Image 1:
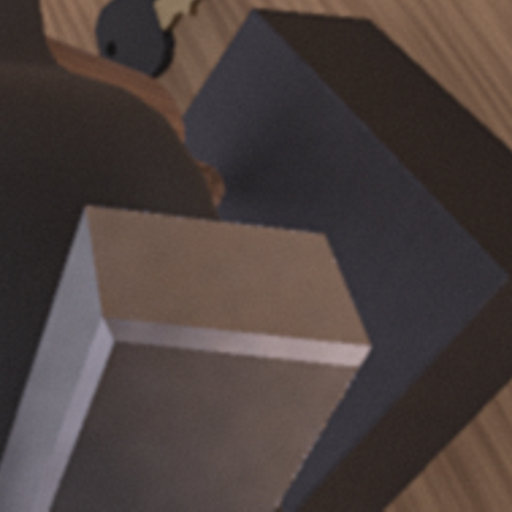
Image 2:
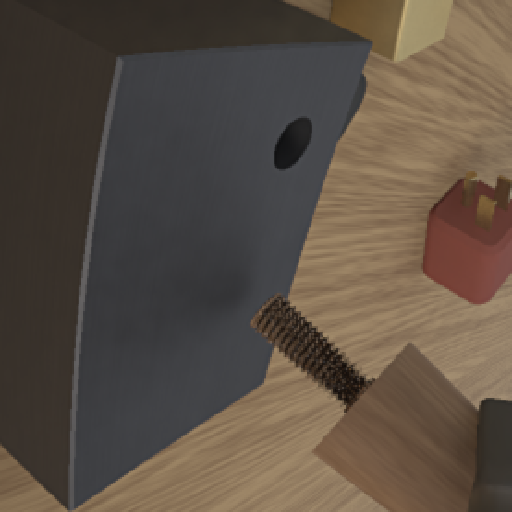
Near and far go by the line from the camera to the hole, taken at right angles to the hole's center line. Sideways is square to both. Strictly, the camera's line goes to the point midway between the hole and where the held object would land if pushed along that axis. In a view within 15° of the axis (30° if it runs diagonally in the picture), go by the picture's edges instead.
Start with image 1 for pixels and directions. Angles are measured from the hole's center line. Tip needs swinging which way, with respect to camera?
Toward the camera.

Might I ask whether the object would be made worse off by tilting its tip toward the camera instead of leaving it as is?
No

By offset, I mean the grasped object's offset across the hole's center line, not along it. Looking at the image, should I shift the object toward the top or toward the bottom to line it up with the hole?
Shift it toward the bottom of the image.

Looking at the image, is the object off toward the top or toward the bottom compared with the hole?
It's off toward the top of the image.

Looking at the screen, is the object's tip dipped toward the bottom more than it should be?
Yes

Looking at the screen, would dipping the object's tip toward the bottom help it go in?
No

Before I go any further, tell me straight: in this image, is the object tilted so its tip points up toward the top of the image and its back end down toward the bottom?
No

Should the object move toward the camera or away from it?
away
